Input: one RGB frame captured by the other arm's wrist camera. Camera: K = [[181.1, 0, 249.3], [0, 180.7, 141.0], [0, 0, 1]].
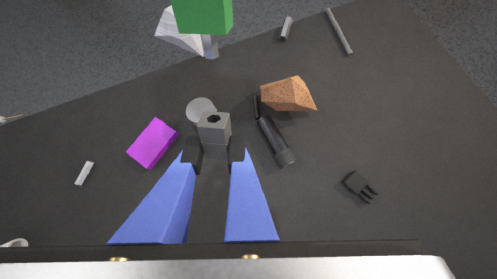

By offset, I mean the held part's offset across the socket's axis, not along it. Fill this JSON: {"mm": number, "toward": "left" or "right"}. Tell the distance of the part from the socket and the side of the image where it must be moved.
{"mm": 3.7, "toward": "left"}
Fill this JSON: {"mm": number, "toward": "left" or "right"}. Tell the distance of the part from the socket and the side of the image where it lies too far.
{"mm": 3.7, "toward": "right"}
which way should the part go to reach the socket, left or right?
left
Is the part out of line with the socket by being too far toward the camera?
No
